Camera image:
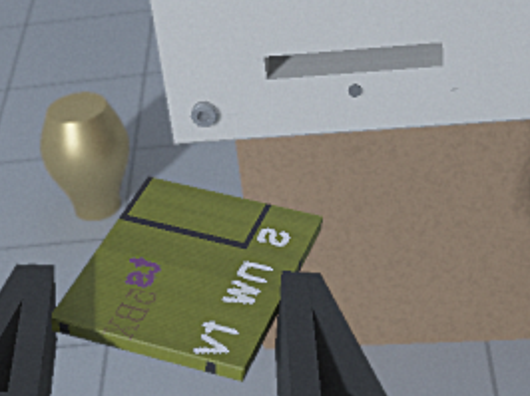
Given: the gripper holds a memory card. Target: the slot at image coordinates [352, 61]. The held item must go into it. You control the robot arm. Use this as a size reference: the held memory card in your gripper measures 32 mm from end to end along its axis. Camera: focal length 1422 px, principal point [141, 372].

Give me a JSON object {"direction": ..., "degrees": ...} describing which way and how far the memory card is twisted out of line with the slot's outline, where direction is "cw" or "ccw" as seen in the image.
{"direction": "cw", "degrees": 10}
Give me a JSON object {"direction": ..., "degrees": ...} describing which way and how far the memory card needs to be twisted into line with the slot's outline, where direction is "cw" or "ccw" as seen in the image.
{"direction": "ccw", "degrees": 10}
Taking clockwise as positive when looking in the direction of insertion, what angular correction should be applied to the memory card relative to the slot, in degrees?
-10°
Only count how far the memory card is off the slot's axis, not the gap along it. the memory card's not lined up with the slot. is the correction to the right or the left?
to the right
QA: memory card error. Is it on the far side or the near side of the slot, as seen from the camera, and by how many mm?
Far side, 3.1 mm
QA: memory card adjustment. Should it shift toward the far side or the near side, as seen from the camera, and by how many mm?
Near side, 3.1 mm
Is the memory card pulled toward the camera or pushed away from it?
pushed
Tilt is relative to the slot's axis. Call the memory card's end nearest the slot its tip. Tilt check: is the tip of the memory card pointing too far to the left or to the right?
right
